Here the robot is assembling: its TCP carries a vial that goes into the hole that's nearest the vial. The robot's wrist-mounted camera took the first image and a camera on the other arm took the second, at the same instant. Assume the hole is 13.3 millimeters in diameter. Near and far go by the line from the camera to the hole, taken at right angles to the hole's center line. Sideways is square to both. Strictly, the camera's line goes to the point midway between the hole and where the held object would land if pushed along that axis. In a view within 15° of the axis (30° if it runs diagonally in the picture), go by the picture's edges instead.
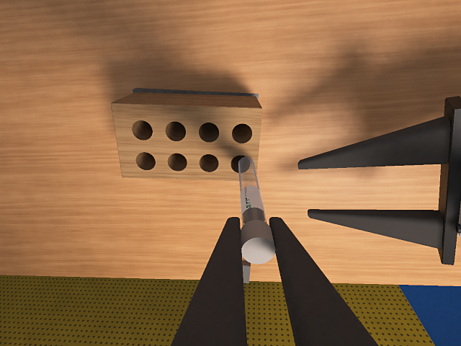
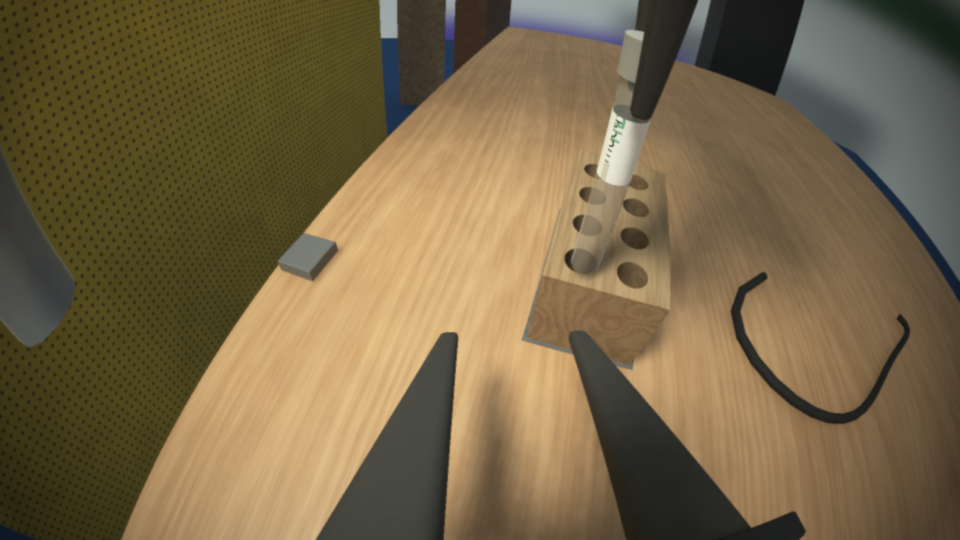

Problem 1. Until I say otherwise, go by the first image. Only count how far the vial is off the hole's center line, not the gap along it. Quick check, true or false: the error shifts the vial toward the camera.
True
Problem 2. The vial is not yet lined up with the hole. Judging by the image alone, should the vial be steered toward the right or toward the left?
Toward the left
